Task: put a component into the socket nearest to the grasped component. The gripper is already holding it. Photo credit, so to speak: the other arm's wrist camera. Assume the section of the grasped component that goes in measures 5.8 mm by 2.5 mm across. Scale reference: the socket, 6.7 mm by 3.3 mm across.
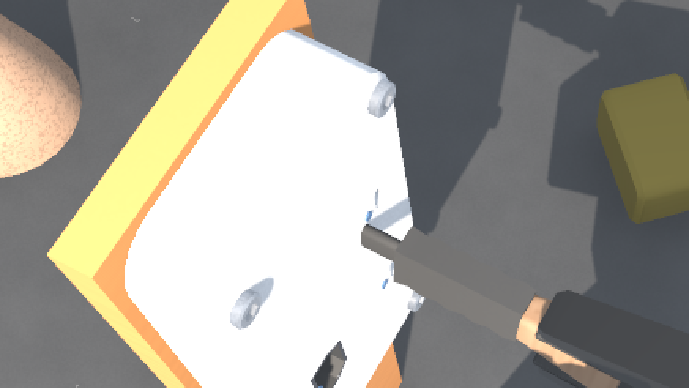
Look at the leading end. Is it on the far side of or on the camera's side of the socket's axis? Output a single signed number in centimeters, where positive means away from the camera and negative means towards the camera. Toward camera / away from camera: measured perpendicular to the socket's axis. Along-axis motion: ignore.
+0.1

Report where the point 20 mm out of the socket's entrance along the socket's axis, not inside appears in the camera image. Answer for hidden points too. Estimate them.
(477, 244)

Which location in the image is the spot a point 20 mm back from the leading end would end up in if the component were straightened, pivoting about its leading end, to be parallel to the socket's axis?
(460, 282)

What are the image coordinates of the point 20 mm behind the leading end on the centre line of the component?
(460, 283)

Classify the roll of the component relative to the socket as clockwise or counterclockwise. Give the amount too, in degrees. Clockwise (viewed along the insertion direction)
10° clockwise

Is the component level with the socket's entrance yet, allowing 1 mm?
Yes

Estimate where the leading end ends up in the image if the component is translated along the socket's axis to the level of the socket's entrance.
(363, 234)

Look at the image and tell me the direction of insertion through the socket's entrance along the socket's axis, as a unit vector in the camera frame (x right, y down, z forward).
[-0.89, -0.45, 0.12]

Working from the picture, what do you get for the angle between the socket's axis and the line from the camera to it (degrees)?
73

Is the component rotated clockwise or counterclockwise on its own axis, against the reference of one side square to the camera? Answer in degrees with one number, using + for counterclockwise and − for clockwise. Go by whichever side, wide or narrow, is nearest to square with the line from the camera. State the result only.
-29

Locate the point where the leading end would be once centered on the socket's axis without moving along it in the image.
(380, 196)

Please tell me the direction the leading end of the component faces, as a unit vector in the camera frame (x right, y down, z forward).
[-0.89, -0.45, 0.10]

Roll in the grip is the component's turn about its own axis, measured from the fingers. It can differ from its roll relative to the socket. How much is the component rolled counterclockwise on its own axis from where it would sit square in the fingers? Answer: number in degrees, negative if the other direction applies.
-10

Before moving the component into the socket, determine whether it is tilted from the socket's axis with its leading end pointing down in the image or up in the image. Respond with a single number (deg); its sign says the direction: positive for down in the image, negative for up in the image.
0
